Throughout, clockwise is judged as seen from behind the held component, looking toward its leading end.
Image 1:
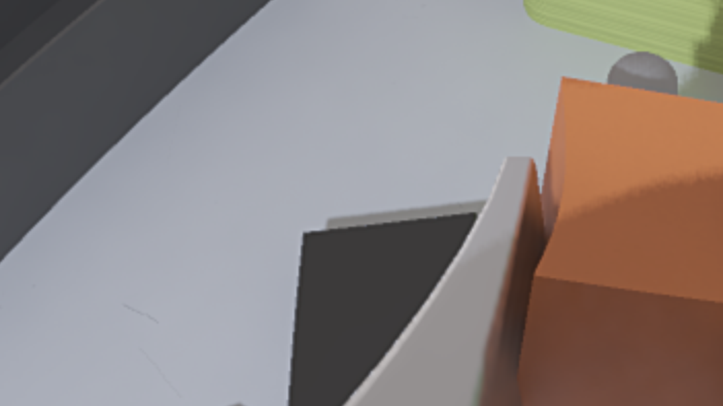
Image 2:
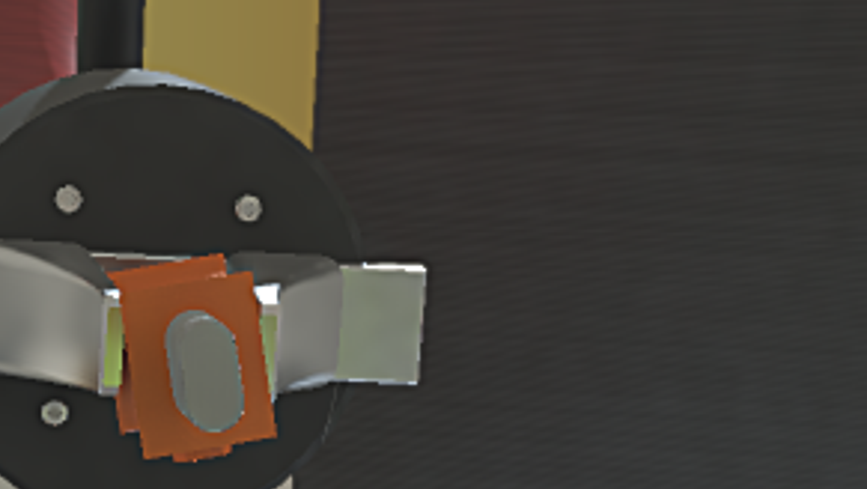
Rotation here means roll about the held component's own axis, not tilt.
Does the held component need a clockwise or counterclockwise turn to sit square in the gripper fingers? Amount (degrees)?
Counterclockwise, 13°
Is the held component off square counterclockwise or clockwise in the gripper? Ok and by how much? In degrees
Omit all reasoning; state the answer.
Clockwise, 13°
